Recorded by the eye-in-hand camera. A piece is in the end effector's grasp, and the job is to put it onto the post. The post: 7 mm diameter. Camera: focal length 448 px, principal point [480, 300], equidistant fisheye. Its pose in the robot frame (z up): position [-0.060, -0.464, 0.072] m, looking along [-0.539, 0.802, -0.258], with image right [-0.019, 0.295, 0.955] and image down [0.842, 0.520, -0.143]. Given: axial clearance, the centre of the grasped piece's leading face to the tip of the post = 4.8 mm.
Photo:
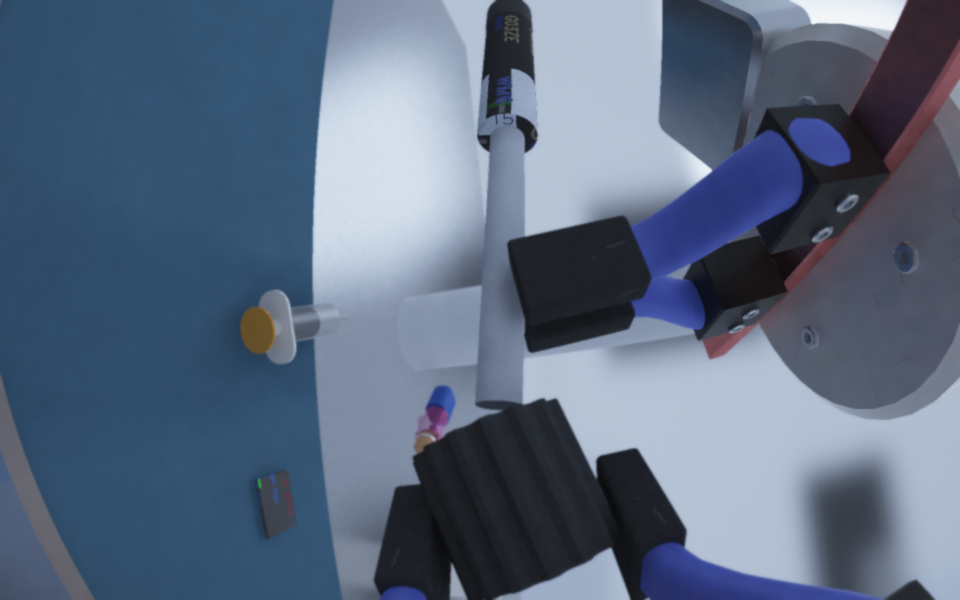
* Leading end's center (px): [486, 434]
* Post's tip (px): [498, 405]
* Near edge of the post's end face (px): [499, 400]
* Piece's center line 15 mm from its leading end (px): [530, 533]
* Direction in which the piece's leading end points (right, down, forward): [-0.38, -0.81, 0.46]
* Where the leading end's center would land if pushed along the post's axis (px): [488, 401]
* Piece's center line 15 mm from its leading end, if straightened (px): [481, 542]

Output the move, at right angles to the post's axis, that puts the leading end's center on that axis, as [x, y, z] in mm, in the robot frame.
[-0.3, 3.1, 0.7]

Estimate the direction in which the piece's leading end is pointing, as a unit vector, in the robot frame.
[-0.92, -0.16, -0.36]

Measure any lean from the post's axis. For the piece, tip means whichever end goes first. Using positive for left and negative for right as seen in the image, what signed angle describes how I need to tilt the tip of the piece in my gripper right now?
-25.2°

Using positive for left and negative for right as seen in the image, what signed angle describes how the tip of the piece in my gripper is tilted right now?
25.2°

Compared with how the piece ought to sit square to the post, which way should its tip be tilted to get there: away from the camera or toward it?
Toward it

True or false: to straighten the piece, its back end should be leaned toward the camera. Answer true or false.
false

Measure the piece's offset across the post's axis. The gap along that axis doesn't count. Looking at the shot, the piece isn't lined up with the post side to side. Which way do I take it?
Right

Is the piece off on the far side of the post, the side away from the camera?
No

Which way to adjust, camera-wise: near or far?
Far.

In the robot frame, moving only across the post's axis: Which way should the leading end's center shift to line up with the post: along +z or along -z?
+z
